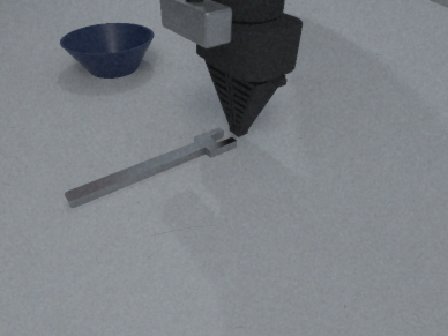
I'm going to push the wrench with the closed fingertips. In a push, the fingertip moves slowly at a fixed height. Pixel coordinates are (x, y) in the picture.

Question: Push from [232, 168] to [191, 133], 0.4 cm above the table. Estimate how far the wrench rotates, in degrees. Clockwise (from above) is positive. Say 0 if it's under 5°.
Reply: -30
